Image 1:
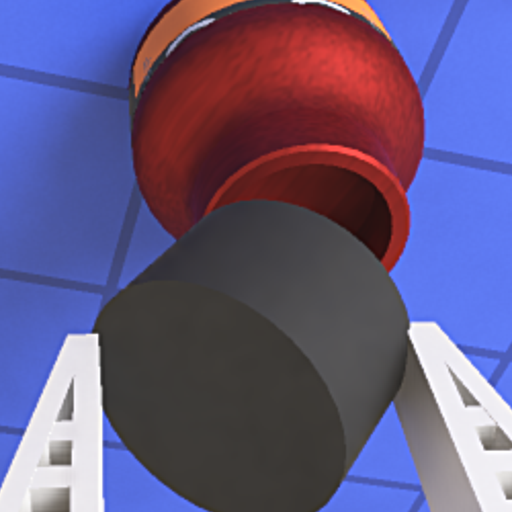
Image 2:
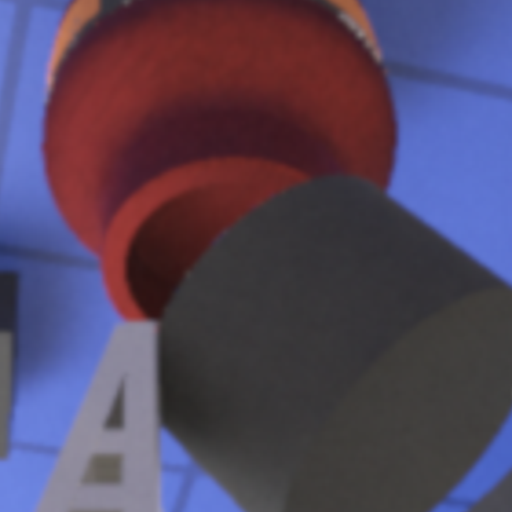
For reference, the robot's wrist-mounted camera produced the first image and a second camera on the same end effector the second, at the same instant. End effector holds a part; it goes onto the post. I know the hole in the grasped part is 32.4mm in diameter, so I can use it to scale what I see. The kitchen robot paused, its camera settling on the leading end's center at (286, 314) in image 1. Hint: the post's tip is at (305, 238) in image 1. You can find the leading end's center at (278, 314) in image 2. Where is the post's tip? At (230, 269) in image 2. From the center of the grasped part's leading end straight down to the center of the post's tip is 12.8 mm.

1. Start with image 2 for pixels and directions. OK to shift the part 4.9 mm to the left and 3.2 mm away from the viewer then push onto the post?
Not yet. Tilt the part's tail end 34° to the left and 7° toward the viewer, pivoting on its leading end. Then make that move, and push it straight on.
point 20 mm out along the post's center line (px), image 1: (332, 328)
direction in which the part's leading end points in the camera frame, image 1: [0.55, -0.44, 0.71]
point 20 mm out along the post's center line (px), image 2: (240, 385)
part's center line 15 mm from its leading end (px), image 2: (370, 394)
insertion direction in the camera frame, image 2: [-0.02, -0.57, 0.82]
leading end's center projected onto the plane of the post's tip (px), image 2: (269, 243)
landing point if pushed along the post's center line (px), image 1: (272, 259)
